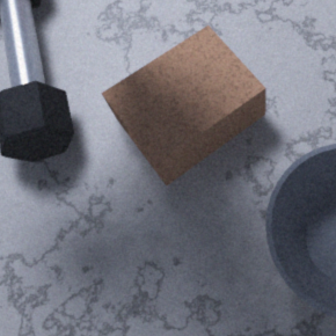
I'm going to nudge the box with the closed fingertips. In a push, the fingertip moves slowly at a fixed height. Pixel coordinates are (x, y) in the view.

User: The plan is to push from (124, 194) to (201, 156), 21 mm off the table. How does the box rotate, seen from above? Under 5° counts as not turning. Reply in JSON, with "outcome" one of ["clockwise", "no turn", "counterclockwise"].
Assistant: {"outcome": "counterclockwise"}
